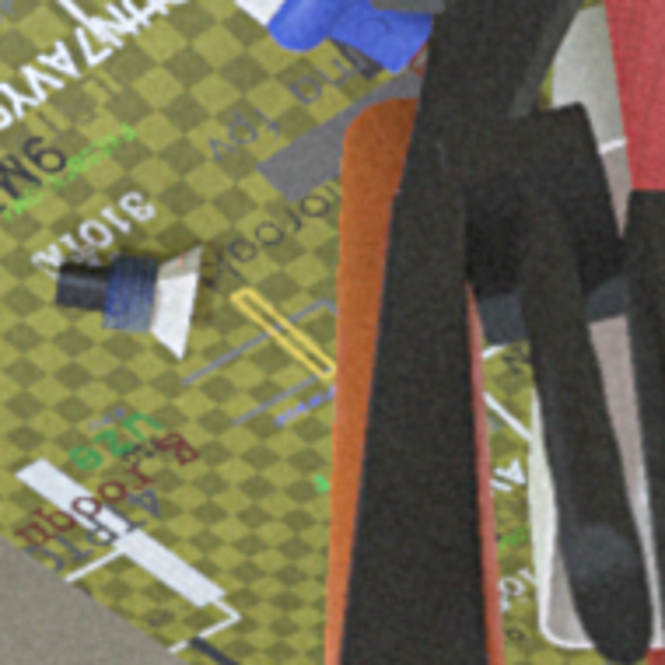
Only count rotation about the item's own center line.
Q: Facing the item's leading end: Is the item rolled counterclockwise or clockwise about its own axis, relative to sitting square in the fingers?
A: Clockwise

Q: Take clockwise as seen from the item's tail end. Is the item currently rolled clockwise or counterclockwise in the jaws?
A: Counterclockwise

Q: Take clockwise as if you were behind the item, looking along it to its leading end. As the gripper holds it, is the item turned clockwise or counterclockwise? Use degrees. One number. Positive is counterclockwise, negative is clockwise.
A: 16

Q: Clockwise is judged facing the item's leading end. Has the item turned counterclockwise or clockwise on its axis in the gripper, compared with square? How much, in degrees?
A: Clockwise, 16°

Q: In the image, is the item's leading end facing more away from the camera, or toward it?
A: Away
